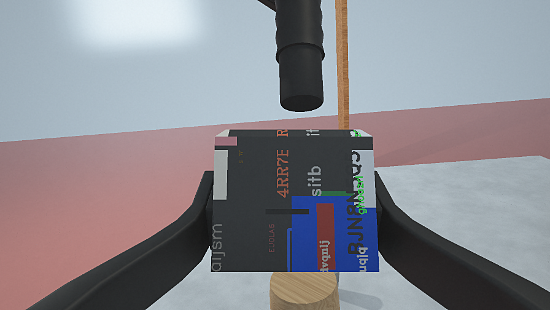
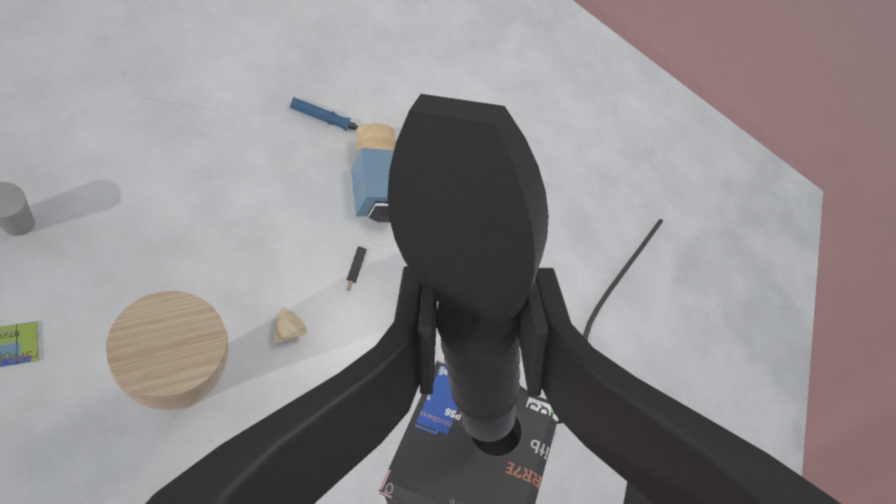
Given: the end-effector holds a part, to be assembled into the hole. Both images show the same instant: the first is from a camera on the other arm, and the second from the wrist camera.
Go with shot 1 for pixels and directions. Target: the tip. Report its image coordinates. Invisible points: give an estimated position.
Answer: (301,103)

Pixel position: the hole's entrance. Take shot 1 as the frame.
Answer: (308,139)

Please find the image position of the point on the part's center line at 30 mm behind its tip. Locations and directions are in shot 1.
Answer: (298,17)

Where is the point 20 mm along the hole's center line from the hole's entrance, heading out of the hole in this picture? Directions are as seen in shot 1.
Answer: (307,73)

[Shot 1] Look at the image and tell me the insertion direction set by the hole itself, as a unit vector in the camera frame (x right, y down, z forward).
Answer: [0.00, 0.99, -0.16]

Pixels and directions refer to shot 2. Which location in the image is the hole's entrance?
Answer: (495,429)

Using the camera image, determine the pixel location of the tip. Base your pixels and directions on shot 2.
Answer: (488,415)

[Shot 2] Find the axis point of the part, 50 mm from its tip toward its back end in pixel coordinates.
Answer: (475,296)

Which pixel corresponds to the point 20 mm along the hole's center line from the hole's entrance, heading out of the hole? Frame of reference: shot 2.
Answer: (501,398)

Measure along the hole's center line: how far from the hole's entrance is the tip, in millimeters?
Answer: 11.3 mm

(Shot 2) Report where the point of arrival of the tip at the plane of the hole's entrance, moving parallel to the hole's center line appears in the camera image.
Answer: (485,432)

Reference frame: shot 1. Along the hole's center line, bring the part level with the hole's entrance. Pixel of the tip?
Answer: (302,141)

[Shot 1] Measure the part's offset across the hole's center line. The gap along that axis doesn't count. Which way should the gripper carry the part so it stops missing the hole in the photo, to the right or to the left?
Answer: It should carry it to the right.

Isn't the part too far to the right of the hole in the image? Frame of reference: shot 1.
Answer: No

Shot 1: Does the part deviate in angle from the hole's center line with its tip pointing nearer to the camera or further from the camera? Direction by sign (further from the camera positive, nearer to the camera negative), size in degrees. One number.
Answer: -6

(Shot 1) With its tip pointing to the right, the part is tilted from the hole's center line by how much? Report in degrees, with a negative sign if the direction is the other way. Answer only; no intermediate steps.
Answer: 1

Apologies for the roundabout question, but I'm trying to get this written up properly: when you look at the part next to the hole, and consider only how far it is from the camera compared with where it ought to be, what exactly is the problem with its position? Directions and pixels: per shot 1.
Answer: It's too far from the camera

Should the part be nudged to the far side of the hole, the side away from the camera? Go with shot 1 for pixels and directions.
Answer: No

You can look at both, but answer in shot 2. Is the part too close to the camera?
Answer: Yes.
